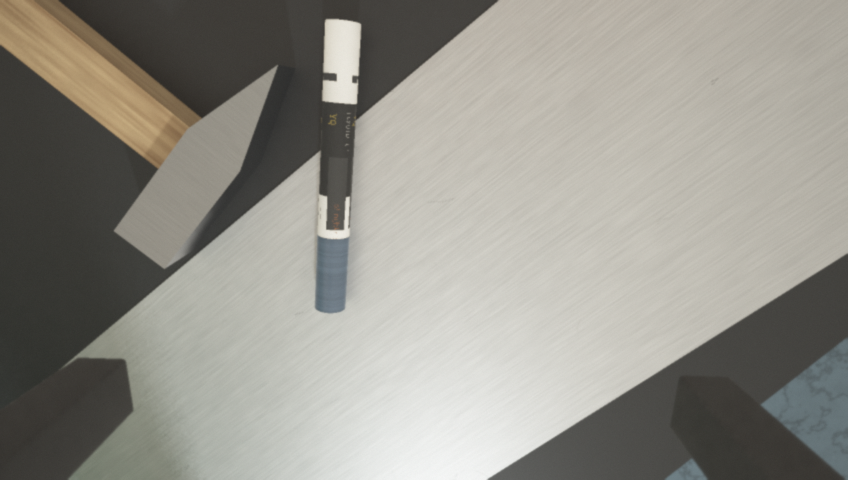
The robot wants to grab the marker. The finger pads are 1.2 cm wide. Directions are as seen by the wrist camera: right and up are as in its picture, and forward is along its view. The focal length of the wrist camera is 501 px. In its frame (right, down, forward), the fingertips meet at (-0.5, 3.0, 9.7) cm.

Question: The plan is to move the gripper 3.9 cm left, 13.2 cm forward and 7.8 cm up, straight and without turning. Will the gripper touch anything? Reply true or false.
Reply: true
